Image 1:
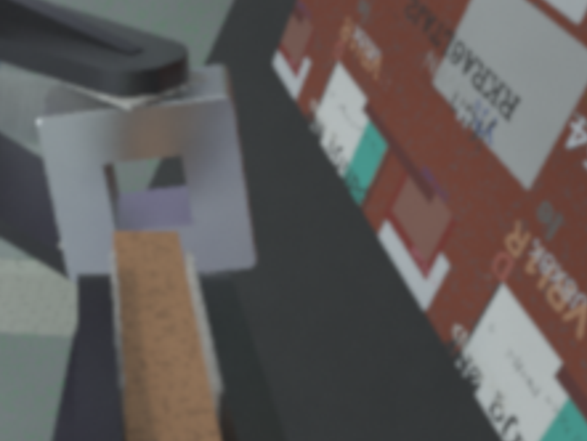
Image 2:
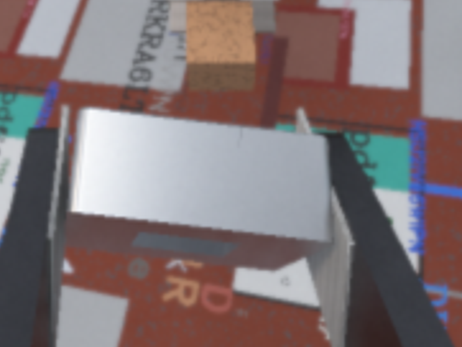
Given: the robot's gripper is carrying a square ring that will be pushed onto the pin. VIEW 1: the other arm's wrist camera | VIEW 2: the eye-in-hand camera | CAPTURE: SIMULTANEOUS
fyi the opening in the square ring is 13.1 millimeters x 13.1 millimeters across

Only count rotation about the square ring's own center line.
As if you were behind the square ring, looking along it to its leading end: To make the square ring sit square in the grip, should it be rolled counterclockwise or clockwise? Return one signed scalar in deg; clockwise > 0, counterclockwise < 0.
-4
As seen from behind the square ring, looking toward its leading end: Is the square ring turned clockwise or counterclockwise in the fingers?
clockwise
